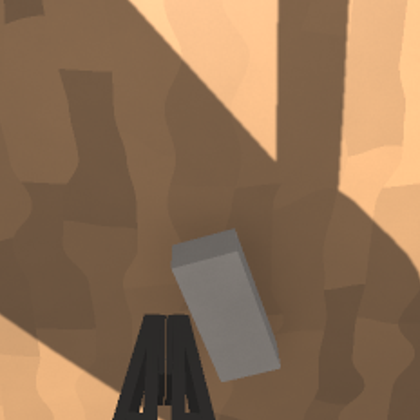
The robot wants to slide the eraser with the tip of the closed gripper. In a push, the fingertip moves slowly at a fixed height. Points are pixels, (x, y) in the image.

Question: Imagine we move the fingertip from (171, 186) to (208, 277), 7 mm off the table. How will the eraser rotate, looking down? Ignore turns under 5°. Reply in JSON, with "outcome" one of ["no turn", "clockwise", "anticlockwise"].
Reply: {"outcome": "no turn"}
